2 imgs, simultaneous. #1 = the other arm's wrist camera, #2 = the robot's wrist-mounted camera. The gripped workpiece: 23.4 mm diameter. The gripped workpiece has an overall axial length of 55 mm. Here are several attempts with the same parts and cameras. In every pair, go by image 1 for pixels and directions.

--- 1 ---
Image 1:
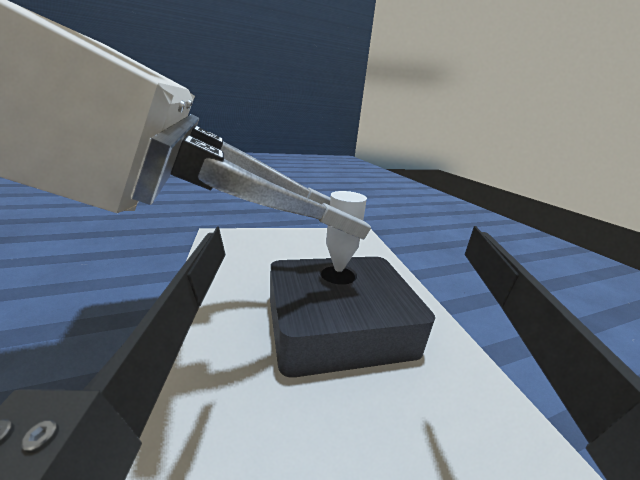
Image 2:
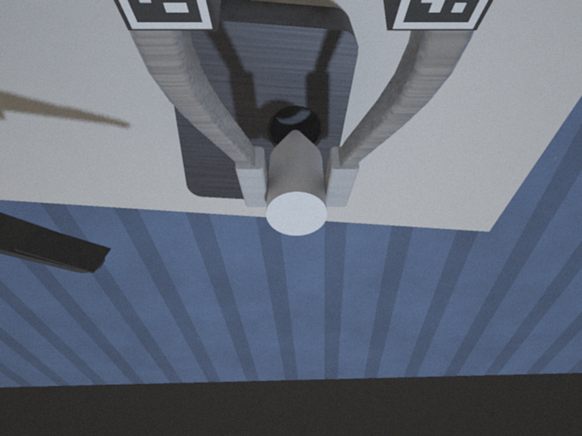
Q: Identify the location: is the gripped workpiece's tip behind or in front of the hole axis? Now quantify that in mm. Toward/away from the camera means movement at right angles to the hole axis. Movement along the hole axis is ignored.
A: 0.0 mm
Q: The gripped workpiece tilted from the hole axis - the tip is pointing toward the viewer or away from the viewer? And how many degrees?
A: 0°
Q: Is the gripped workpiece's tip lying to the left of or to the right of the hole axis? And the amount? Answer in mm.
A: 0.0 mm
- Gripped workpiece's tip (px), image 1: (338, 269)
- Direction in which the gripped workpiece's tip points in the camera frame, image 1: [-0.09, 0.90, 0.43]

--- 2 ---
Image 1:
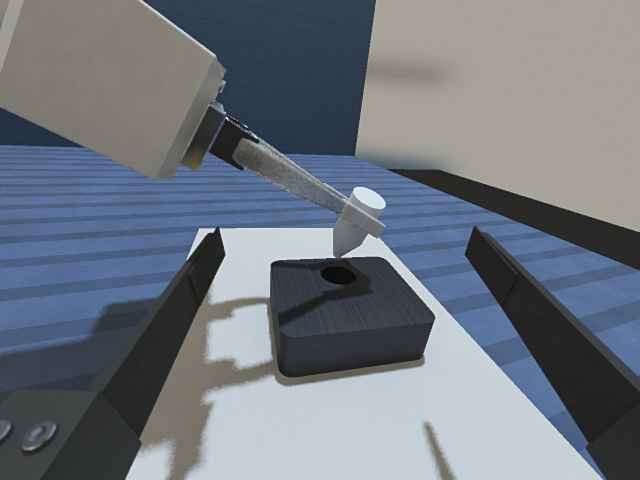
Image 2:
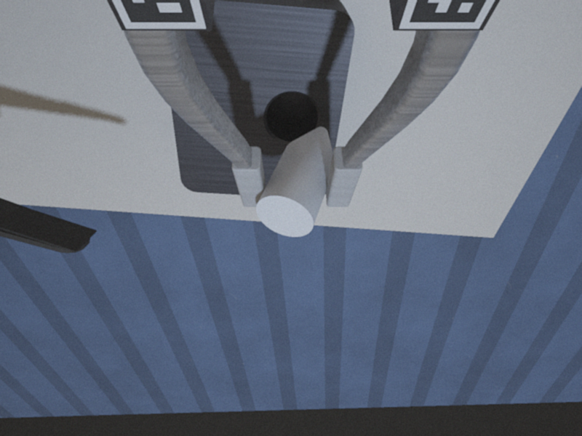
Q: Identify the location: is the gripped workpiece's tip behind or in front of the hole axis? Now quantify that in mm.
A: Behind, 14.1 mm
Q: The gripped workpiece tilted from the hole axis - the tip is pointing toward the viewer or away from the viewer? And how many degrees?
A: Away, 12°
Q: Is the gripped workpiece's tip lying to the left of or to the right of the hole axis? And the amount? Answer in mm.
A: Left, 3.1 mm
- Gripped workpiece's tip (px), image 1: (336, 255)
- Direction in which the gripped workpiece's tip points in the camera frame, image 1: [-0.35, 0.72, 0.60]

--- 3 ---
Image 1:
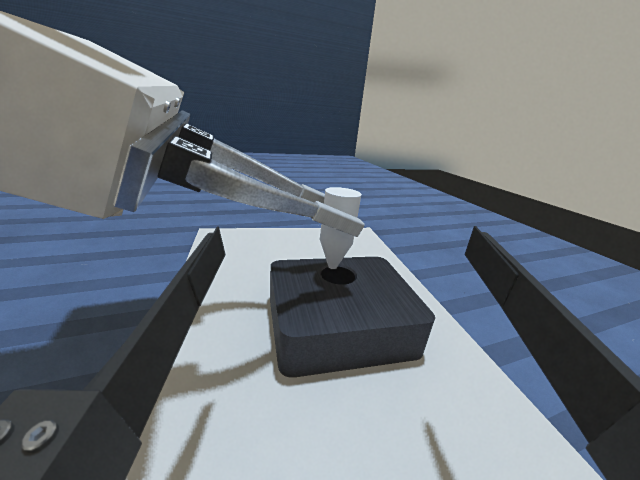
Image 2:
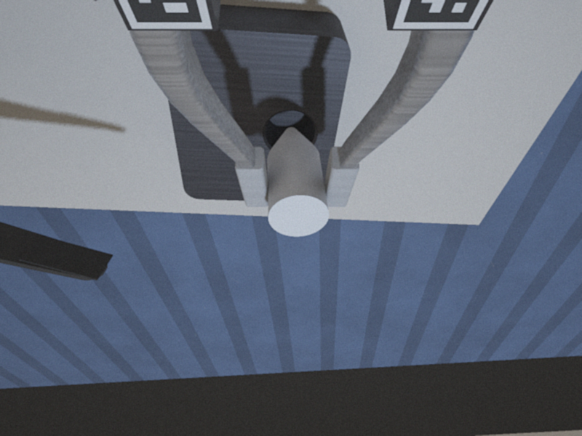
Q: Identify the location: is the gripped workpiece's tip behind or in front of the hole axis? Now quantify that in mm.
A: In front, 1.9 mm
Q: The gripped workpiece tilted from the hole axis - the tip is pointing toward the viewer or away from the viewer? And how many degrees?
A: Toward, 2°
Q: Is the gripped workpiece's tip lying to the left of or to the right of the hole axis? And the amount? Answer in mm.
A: Left, 4.8 mm
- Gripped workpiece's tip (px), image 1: (332, 267)
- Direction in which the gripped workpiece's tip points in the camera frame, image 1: [-0.11, 0.91, 0.40]
